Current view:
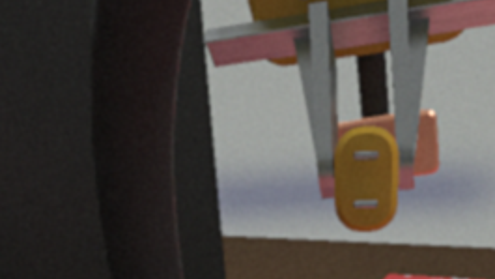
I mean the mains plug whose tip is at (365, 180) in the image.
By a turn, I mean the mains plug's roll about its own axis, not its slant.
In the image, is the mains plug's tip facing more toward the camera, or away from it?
toward
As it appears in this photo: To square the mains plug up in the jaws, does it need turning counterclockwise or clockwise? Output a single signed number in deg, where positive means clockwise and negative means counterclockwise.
-4
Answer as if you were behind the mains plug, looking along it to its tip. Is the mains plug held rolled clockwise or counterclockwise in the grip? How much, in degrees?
counterclockwise, 4°
